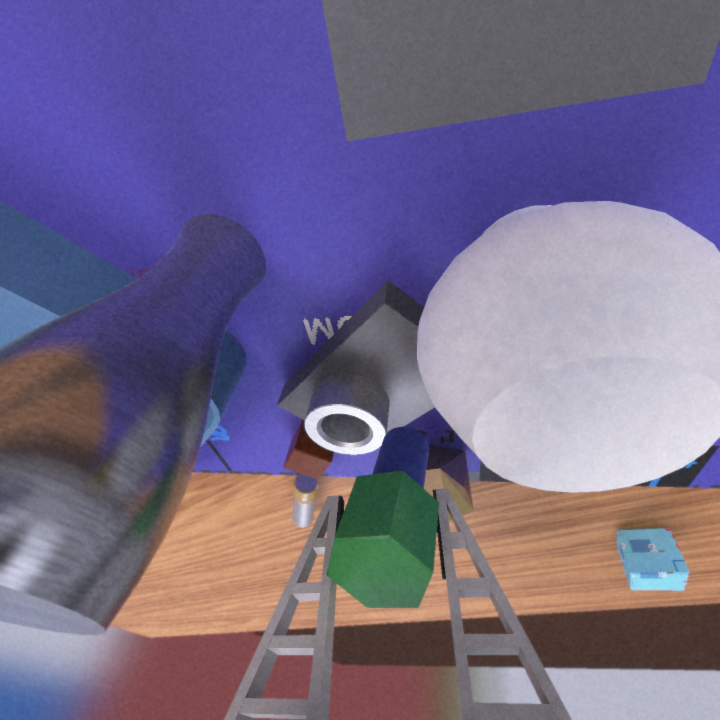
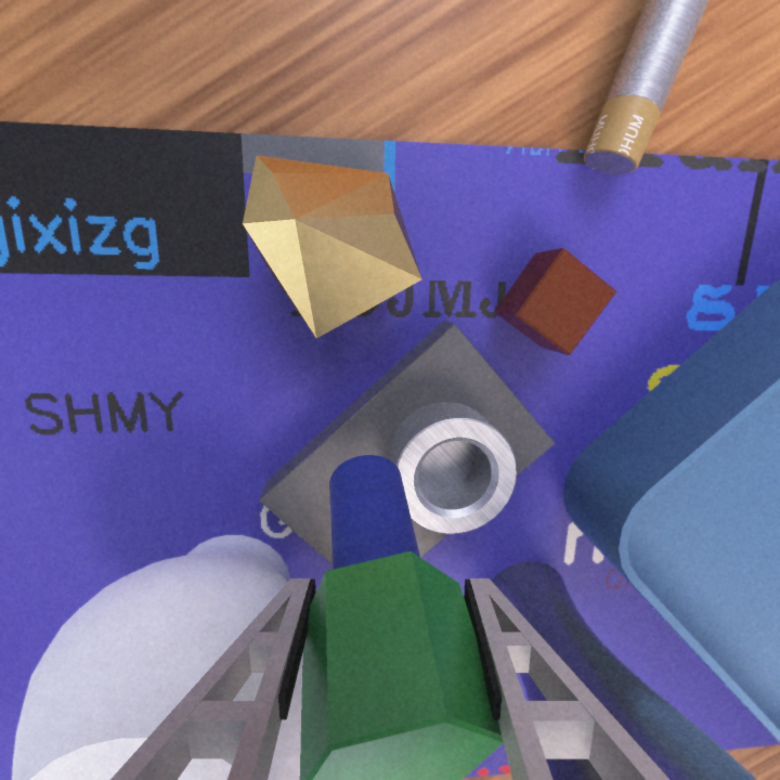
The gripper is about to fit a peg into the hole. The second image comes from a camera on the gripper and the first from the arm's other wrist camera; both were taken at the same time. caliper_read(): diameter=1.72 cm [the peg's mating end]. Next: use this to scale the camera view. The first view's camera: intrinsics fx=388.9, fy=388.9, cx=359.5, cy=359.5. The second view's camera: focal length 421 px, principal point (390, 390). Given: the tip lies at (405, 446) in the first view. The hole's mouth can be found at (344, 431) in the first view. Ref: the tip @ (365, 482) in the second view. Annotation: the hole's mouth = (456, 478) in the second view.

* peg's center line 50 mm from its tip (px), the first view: (379, 564)
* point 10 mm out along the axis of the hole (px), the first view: (340, 453)
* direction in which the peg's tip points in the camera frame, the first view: [0.24, -0.41, 0.88]
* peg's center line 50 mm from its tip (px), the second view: (400, 738)
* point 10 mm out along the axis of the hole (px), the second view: (467, 497)
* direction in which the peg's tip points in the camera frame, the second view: [-0.15, -0.54, 0.83]
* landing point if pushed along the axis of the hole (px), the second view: (364, 473)
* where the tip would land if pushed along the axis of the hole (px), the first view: (406, 435)
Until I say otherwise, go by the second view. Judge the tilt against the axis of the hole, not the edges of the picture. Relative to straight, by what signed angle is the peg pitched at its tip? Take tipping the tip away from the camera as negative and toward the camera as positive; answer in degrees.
+20°
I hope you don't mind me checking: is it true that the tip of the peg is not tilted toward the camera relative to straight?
No
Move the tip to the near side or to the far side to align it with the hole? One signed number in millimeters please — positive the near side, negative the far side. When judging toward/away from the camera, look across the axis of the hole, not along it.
-9.8
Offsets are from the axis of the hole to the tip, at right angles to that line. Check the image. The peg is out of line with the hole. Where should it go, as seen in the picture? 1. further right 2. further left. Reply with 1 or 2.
1
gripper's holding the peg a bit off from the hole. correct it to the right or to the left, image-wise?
to the right
